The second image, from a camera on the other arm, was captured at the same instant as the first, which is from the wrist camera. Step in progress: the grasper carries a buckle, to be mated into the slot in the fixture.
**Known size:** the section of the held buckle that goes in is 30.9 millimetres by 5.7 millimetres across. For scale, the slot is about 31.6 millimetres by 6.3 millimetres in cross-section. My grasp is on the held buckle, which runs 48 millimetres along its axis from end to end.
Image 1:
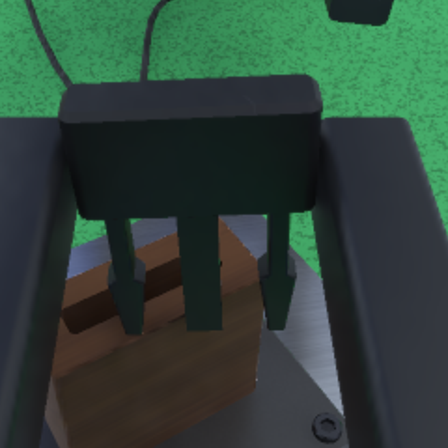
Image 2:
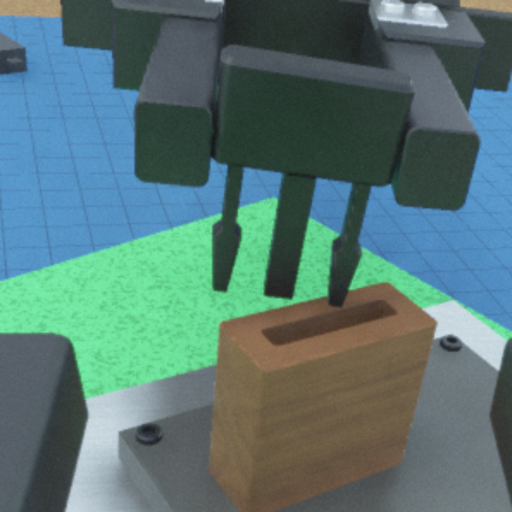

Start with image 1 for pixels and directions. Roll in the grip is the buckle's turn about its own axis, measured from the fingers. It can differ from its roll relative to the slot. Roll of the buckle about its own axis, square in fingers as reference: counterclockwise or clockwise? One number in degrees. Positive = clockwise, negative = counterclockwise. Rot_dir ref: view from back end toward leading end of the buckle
0
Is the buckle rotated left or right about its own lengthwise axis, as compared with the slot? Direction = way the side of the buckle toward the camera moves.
left
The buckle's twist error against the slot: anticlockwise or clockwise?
The twist error is clockwise.
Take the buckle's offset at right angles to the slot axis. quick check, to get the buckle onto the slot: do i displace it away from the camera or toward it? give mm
away from the camera, 8.6 mm
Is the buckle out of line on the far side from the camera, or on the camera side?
On the camera side, 8.6 mm.
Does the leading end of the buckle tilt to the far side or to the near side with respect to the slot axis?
near side
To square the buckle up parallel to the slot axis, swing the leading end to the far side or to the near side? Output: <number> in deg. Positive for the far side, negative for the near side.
+2
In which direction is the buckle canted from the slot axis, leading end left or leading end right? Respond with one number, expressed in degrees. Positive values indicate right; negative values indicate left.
+3
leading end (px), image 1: (204, 319)
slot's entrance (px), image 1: (143, 287)
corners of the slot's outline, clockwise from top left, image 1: (57, 311), (207, 243), (224, 265), (72, 336)
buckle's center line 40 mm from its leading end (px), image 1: (192, 140)
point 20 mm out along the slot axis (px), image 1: (137, 211)
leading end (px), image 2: (278, 292)
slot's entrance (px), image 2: (331, 321)
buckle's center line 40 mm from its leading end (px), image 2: (311, 109)
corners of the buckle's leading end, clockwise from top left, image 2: (213, 276), (341, 293), (342, 307), (212, 291)
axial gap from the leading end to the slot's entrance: 1.2 mm
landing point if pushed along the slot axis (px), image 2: (277, 296)
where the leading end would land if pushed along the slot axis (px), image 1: (204, 323)
